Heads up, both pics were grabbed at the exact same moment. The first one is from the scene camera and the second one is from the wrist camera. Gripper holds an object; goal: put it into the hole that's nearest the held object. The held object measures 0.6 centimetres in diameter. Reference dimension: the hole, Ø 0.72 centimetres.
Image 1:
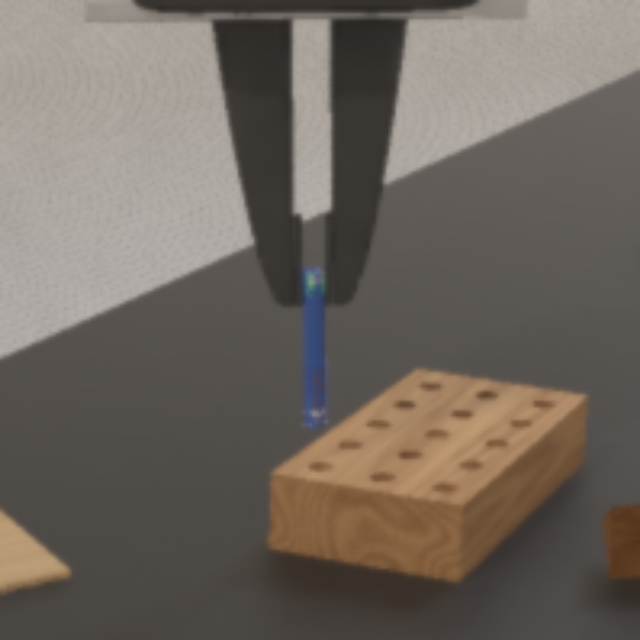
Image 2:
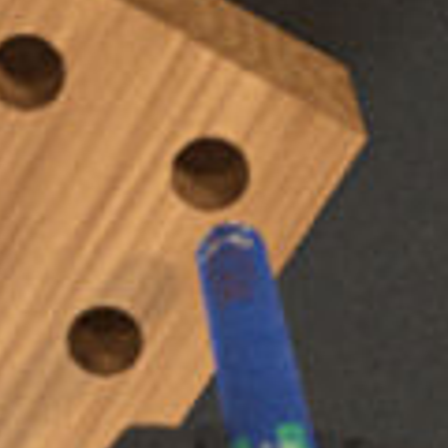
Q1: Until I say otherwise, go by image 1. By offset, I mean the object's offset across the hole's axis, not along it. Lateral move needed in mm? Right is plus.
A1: 1.9 mm

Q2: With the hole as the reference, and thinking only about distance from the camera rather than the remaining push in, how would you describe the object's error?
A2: Further from the camera than the target

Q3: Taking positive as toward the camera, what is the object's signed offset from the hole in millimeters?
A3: -3.1 mm

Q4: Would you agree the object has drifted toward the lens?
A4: No

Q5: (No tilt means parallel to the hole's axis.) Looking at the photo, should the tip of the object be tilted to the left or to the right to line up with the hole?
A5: To the left.

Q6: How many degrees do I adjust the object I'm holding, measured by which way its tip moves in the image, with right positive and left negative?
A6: -3°

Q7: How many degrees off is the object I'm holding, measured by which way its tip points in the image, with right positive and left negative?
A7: 3°
